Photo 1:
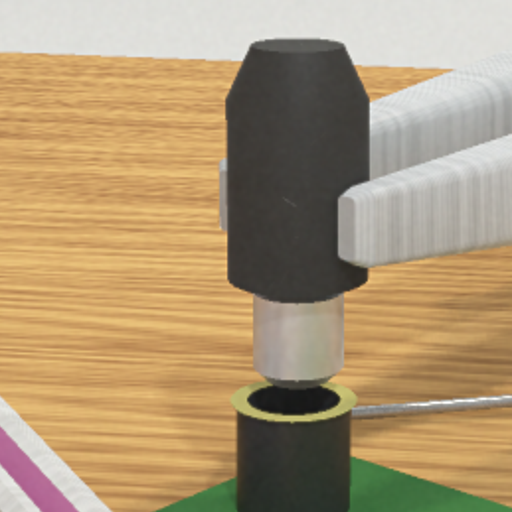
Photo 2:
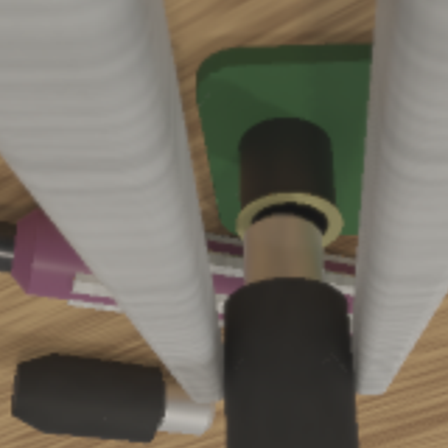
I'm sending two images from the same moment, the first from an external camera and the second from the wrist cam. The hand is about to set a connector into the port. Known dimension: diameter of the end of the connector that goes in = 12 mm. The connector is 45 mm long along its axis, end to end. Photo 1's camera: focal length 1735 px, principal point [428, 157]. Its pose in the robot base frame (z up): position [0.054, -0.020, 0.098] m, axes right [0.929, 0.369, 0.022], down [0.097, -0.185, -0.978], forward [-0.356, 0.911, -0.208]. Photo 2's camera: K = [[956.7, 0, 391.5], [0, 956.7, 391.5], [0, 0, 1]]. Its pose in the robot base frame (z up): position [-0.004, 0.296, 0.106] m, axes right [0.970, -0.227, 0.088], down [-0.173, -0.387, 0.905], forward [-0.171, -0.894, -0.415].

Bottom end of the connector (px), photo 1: [298, 377]
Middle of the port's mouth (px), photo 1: [293, 399]
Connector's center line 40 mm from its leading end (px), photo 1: [297, 82]
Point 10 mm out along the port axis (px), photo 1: [294, 327]
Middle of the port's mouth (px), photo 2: [289, 225]
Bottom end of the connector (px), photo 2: [282, 229]
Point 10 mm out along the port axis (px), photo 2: [292, 280]
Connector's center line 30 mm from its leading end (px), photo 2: [290, 408]
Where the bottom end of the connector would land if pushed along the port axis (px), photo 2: [281, 217]
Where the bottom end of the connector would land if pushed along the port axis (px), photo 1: [298, 393]

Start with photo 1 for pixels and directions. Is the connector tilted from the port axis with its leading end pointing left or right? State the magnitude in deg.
Right, 1°

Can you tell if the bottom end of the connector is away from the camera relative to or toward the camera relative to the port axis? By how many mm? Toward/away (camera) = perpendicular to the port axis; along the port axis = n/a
Away, 2.3 mm

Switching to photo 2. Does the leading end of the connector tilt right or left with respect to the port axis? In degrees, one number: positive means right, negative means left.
0

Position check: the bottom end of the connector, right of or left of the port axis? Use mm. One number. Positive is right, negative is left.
-1.2
